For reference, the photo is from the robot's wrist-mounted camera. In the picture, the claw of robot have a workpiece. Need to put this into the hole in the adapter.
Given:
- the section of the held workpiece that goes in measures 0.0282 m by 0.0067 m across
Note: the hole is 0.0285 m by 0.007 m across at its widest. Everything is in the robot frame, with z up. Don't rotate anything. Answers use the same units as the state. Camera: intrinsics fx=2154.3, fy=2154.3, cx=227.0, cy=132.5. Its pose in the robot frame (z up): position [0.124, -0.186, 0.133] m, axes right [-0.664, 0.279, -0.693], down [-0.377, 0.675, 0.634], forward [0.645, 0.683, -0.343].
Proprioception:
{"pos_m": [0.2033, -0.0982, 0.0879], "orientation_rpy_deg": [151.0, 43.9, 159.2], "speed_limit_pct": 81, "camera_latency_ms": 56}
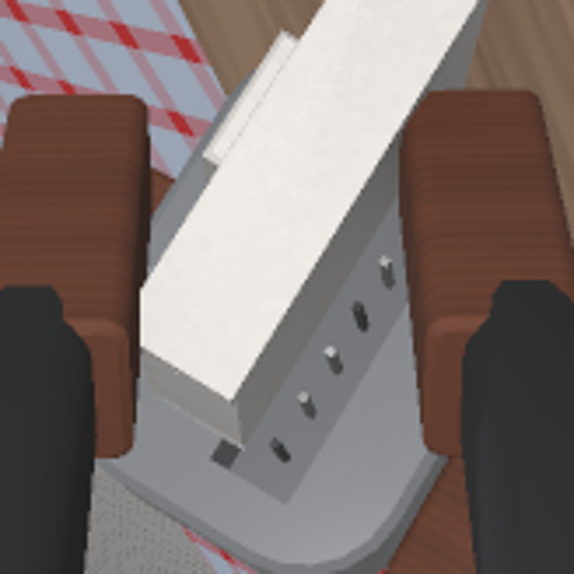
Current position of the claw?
[0.2033, -0.0982, 0.0879]
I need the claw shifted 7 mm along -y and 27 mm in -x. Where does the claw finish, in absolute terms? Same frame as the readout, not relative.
[0.1763, -0.1052, 0.0879]
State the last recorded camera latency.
56 ms
